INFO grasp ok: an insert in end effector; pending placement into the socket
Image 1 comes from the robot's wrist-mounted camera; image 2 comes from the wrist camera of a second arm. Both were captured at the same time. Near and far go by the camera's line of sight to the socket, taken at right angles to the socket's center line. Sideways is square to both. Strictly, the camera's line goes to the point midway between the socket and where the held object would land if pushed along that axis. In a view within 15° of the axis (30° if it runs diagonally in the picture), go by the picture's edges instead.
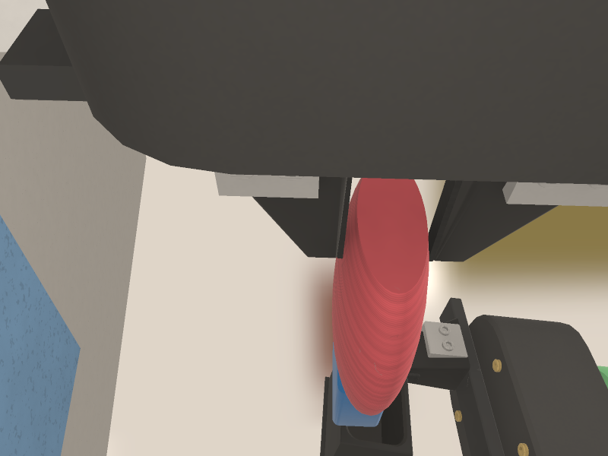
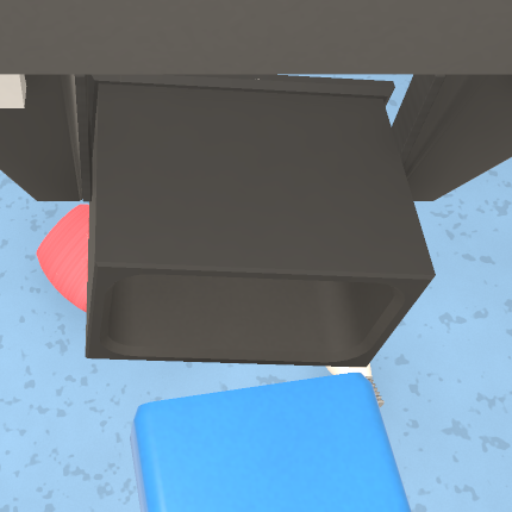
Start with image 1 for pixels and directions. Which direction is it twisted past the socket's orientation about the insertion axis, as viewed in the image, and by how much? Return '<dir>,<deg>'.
counterclockwise,4

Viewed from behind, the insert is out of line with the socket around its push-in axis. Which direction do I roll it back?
Clockwise

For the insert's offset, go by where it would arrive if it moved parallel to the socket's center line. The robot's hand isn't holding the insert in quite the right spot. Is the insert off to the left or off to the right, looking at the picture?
It's off to the left.

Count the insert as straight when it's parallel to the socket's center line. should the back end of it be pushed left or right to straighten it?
right

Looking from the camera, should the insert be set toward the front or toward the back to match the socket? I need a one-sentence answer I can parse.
It should be set toward the back.

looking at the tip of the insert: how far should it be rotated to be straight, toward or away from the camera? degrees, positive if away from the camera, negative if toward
-12°
